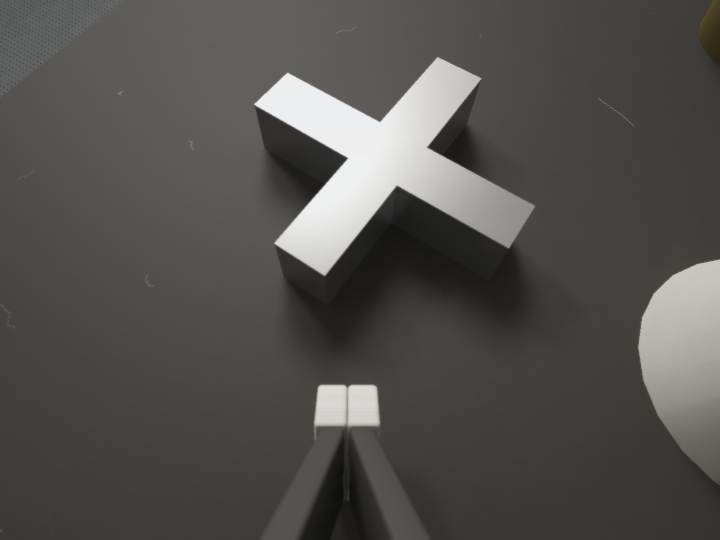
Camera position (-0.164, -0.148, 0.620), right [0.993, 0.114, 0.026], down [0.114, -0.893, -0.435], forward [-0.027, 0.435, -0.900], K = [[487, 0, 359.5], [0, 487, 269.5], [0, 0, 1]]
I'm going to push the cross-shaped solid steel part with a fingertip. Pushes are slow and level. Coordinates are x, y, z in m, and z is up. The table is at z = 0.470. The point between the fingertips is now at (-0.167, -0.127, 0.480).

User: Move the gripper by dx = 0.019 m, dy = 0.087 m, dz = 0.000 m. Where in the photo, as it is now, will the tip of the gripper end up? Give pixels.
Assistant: (431, 176)

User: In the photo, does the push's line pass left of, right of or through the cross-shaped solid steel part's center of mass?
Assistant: Right of it

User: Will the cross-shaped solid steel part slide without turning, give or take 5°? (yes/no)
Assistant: no
